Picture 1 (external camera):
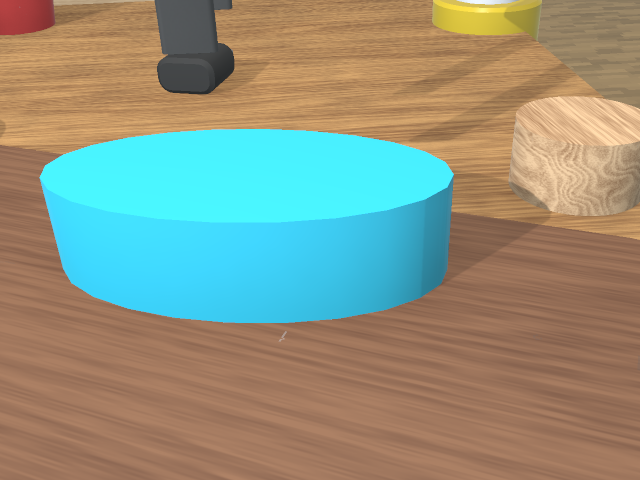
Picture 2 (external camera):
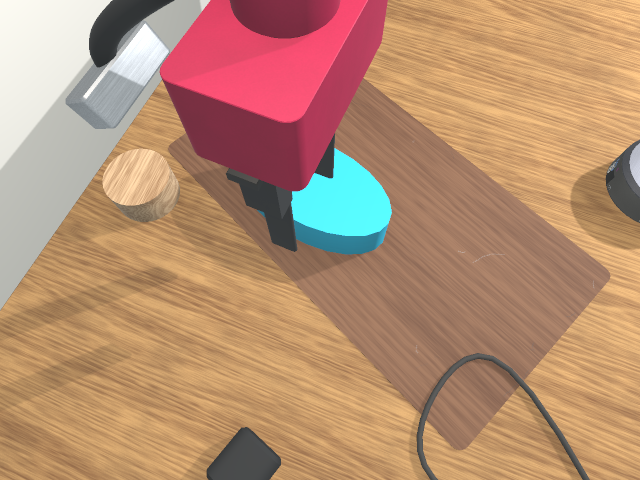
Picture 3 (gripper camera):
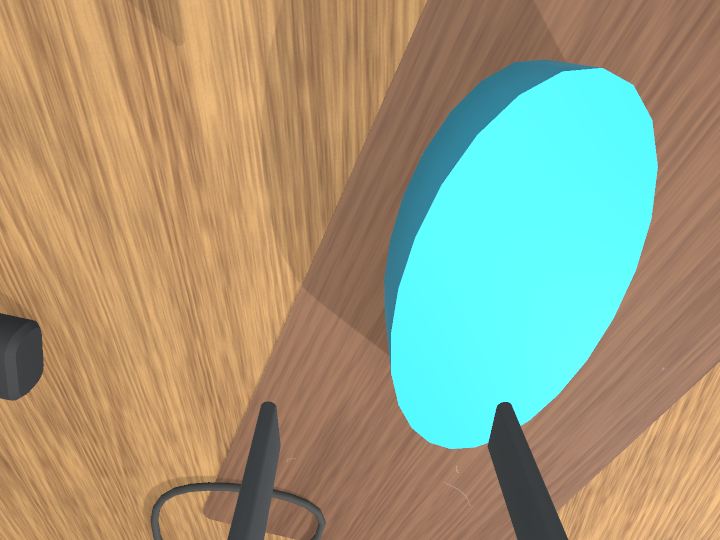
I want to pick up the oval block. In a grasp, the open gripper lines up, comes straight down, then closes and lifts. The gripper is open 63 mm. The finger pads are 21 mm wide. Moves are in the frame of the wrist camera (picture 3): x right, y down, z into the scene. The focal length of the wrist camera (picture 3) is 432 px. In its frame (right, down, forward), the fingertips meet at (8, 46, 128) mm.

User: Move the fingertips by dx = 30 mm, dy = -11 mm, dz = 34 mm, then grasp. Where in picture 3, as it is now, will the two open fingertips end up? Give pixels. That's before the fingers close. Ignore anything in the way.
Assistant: (377, 363) and (545, 364)

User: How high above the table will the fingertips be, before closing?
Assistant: 49 mm

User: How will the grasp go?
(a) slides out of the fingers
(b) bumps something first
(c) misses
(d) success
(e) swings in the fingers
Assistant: c

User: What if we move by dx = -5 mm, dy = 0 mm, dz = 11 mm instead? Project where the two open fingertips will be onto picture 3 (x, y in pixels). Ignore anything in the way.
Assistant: (267, 414) and (464, 414)

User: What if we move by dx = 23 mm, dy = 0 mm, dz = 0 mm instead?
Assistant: (356, 426) and (569, 426)

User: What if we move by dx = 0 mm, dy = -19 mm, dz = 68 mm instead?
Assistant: (307, 328) and (445, 329)

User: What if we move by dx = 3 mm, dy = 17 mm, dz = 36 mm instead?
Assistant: (304, 437) and (471, 437)

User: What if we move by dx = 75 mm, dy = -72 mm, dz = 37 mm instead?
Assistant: (496, 201) and (660, 203)

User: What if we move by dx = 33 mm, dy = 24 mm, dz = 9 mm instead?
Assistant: (388, 493) and (587, 493)

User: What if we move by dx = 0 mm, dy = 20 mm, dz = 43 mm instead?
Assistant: (299, 436) and (458, 436)
